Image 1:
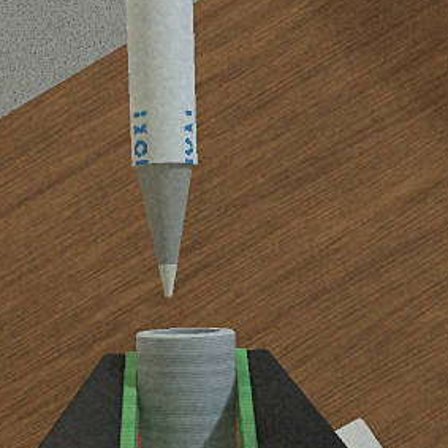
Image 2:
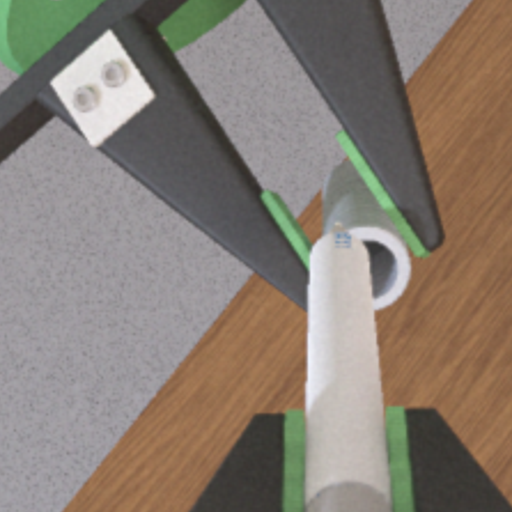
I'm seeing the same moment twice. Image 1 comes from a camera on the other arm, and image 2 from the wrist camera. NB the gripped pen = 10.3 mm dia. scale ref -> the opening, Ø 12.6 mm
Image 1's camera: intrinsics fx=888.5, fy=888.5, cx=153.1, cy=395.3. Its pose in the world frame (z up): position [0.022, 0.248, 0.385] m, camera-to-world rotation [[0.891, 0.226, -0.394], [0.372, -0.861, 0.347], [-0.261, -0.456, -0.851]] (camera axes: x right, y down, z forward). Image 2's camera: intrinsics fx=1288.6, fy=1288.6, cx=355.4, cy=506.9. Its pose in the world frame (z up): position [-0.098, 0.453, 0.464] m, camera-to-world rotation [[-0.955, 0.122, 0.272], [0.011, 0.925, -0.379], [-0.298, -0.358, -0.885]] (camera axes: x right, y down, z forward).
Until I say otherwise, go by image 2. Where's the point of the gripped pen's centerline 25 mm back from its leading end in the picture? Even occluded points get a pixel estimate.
(339, 269)

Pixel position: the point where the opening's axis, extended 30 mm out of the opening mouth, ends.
(371, 327)

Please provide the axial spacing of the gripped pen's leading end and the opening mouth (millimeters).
6.6 mm

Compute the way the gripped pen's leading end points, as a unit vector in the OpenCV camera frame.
[-0.02, -0.50, 0.87]

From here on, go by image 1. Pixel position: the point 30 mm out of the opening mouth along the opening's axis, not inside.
(180, 156)

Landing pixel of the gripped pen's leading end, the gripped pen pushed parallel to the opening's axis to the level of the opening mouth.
(169, 337)

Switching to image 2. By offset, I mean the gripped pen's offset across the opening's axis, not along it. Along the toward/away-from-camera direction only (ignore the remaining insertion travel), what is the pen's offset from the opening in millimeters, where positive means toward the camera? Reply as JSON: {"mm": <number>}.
{"mm": 11.7}

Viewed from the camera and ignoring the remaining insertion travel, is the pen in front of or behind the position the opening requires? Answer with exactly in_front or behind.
in_front

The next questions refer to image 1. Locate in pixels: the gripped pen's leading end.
(168, 296)

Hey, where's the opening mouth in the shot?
(185, 331)

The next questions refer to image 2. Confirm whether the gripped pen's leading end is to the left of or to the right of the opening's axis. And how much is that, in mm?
Left, 4.9 mm

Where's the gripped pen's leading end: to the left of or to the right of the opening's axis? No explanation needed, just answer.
Left

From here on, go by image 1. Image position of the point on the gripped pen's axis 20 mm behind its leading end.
(164, 169)

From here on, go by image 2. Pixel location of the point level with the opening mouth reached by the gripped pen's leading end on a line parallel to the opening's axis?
(337, 214)

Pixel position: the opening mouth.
(366, 270)

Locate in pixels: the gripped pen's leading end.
(338, 224)

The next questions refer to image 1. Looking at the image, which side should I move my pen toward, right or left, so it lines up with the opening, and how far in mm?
Right, 2.6 mm

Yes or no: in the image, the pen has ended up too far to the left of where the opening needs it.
Yes
